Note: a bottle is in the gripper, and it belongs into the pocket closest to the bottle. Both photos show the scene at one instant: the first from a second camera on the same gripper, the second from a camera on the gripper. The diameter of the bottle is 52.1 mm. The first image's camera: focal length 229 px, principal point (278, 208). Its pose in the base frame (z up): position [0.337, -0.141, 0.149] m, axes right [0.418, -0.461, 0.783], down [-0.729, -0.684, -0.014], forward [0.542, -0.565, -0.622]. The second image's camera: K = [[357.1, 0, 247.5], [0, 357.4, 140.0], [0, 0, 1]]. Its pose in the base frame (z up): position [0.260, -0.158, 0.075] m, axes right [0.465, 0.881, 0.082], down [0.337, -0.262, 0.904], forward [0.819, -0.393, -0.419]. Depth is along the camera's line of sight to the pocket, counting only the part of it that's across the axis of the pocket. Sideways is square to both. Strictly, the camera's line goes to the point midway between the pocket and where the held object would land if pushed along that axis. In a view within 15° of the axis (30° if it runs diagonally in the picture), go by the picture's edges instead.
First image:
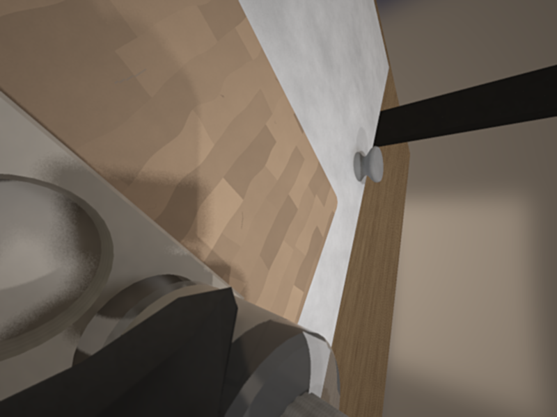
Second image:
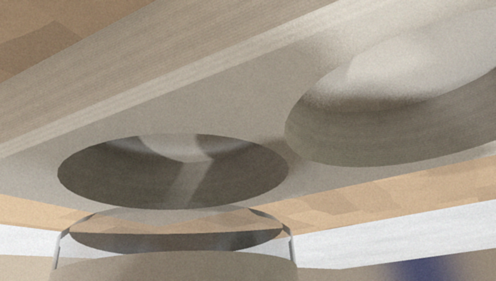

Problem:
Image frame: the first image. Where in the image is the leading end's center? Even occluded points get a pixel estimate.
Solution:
(173, 345)

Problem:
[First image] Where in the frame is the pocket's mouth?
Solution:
(154, 338)

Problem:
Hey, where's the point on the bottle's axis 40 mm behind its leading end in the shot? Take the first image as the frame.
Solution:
(236, 405)

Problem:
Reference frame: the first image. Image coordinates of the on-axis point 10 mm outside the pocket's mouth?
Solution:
(165, 347)

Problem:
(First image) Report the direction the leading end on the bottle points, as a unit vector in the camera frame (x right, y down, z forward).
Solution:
[-0.75, -0.03, 0.67]

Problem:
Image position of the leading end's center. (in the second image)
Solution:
(181, 235)

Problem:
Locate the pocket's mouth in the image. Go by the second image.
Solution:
(179, 181)

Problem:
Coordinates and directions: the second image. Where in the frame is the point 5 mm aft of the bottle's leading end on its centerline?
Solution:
(180, 257)

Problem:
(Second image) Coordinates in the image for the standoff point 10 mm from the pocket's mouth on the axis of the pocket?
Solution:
(180, 222)

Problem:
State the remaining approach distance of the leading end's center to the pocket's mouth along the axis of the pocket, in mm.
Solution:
13 mm

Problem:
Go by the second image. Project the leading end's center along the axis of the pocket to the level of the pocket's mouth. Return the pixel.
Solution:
(181, 184)

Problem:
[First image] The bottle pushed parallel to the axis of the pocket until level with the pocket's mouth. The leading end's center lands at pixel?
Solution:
(159, 335)

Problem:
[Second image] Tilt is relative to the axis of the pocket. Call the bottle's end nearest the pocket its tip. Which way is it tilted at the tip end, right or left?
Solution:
right

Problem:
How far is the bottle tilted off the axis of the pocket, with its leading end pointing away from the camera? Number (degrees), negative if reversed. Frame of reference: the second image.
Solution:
4

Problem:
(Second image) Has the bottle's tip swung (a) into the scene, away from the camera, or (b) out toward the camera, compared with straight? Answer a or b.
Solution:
a

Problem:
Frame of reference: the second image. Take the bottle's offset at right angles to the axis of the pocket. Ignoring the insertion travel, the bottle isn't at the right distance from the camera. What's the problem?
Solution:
It's too far from the camera.

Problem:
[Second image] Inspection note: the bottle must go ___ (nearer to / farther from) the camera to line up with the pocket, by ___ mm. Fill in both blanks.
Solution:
Nearer to, 2 mm

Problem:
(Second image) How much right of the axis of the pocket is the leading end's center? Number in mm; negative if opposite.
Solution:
0
